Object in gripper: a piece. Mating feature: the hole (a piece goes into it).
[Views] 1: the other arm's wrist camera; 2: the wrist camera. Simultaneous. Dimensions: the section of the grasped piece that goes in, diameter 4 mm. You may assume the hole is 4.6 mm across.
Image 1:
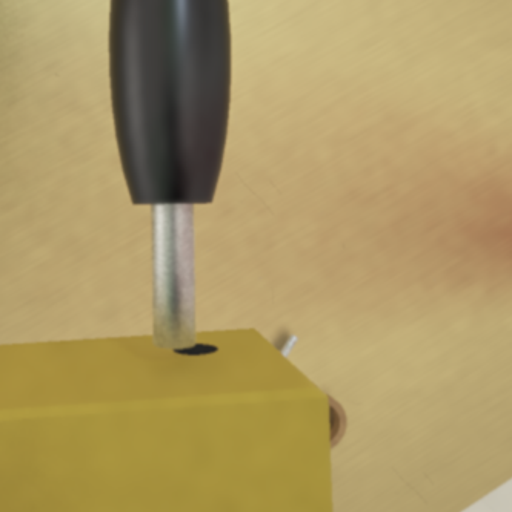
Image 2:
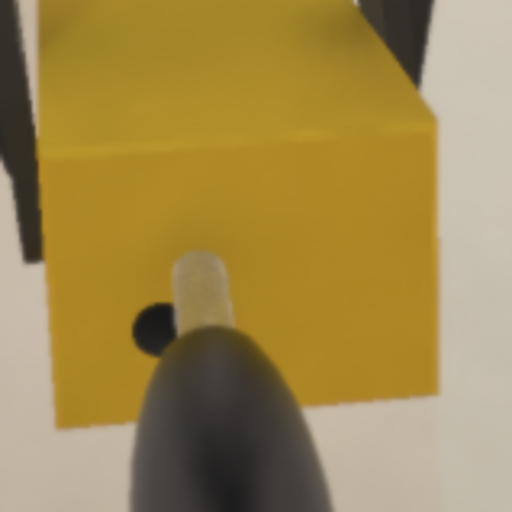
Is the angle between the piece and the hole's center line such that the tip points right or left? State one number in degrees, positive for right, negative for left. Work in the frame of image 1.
-1.7
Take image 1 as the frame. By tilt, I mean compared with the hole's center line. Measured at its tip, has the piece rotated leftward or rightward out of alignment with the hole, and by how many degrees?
Leftward, 1.7°
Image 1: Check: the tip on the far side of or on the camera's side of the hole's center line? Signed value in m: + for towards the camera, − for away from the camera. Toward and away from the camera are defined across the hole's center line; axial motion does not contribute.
+0.006
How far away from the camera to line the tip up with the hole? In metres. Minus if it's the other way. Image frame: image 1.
+0.006
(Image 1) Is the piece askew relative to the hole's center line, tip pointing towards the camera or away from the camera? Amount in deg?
3.1° towards
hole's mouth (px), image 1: (195, 349)
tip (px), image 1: (174, 344)
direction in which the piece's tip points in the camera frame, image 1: [0.02, 1.00, -0.01]
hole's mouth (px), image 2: (161, 330)
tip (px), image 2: (198, 273)
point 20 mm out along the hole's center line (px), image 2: (187, 489)
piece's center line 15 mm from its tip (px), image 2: (214, 393)
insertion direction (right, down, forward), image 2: [-0.10, -0.22, 0.97]
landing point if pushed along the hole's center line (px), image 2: (195, 261)
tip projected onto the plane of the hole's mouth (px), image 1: (175, 365)
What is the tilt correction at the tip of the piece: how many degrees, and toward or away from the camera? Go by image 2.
2.5° away from the camera
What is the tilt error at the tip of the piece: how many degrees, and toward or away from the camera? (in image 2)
2.5° toward the camera
